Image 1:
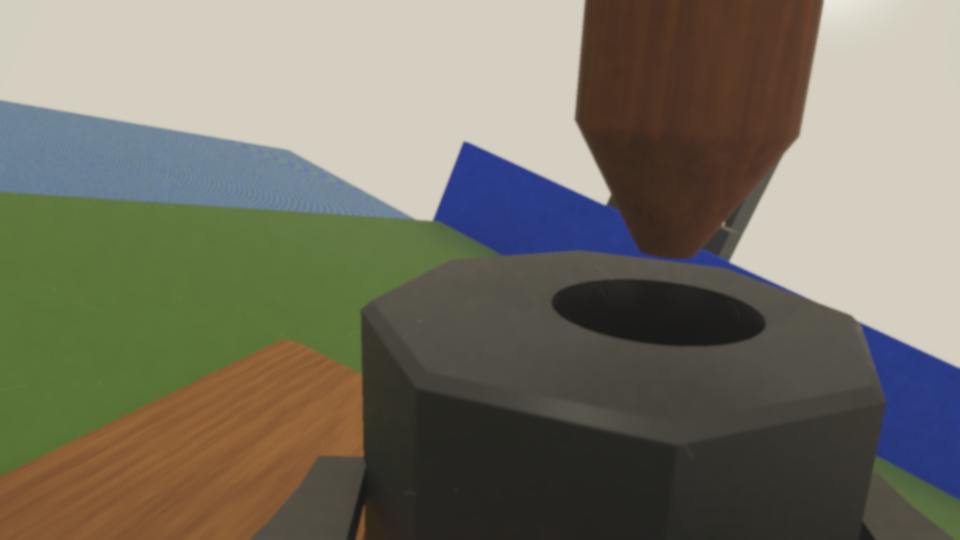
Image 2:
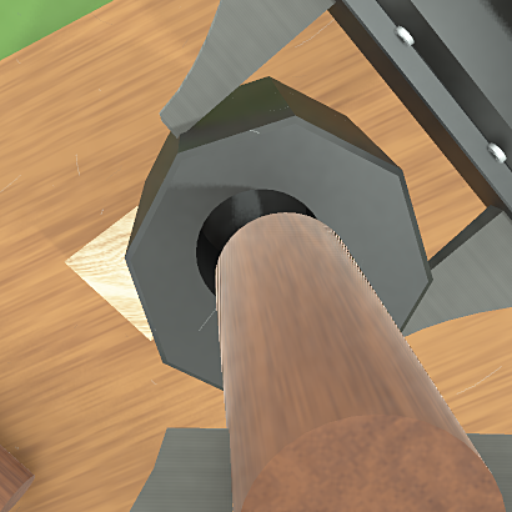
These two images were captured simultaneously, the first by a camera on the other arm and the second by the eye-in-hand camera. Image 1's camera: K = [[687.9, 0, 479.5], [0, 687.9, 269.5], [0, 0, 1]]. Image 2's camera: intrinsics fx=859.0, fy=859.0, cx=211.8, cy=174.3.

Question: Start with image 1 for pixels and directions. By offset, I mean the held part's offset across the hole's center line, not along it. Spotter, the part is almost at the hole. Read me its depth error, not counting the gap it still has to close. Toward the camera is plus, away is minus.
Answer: +3.0 mm

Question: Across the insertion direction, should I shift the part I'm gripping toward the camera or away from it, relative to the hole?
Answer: I should shift it away from the camera.

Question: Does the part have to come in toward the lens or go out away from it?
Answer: out

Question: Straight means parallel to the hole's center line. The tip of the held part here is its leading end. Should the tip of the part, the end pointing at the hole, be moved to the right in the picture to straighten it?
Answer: Yes

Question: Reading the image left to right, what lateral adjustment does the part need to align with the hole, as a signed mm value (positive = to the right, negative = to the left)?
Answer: -0.6 mm
